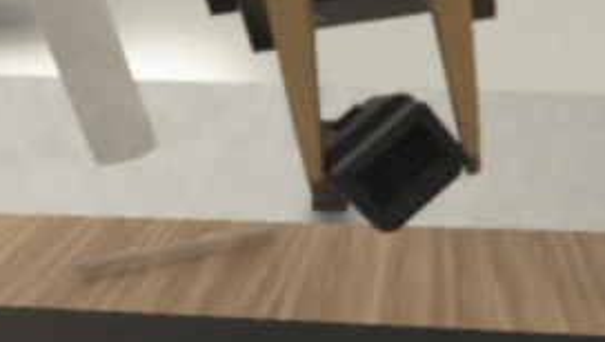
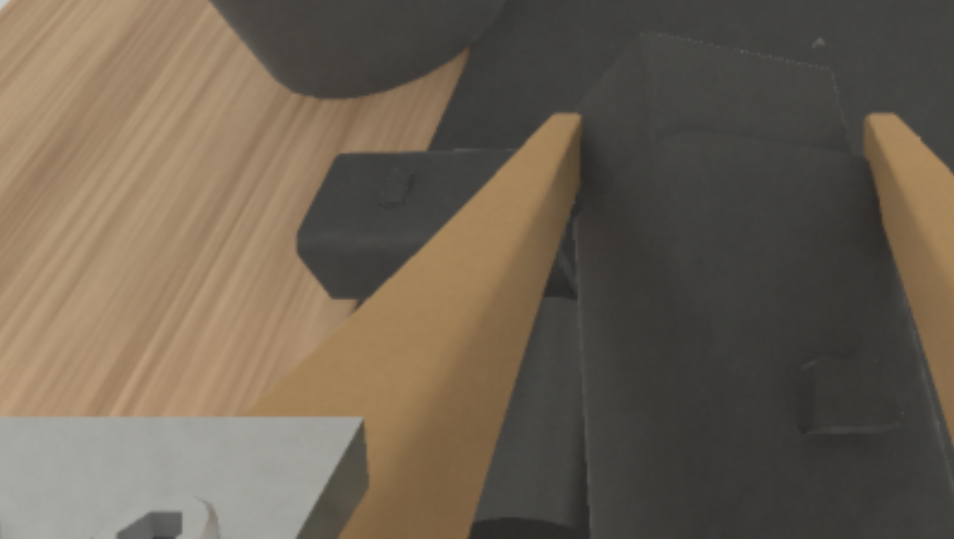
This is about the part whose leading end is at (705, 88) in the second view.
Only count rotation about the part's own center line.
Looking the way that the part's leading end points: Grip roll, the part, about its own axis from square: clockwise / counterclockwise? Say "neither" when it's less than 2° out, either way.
Clockwise
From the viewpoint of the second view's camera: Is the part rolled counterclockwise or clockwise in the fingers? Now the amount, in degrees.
Clockwise, 31°
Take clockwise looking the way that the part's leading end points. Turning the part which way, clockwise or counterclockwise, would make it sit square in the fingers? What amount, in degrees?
Counterclockwise, 31°
